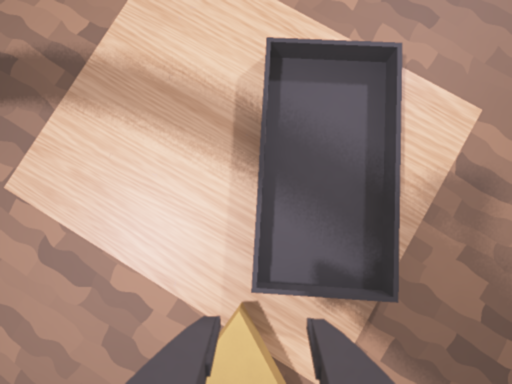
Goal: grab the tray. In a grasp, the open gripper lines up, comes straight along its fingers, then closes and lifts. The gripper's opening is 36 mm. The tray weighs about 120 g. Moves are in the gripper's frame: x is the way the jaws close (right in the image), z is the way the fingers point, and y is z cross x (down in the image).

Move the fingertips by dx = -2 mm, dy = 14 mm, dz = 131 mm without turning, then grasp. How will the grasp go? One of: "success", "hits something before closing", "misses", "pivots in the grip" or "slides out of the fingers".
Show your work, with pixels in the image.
Open fingertips: (240, 235) and (283, 235)
Their height above the table: 18 mm
Way in: clear.
The fingers overlap it by 12 mm from their tips.
Width at the pads: 4 mm
Once gripped, the pads press on it head-on.
Weight: about 120 g
Center of mass: (324, 168)
The pads can hold that.
Answer: success

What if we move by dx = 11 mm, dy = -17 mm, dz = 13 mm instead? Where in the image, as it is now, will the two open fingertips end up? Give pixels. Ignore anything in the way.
(247, 271) and (328, 272)

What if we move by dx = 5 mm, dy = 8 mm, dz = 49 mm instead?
(241, 279) and (304, 280)

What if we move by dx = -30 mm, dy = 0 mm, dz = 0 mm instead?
(150, 319) and (234, 321)

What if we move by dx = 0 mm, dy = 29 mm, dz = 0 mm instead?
(222, 377) and (303, 380)

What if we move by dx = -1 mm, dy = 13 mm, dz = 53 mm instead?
(232, 283) and (293, 284)

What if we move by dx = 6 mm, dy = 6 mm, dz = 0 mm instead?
(234, 332) and (319, 334)

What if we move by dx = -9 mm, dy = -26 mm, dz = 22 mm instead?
(206, 241) and (283, 243)
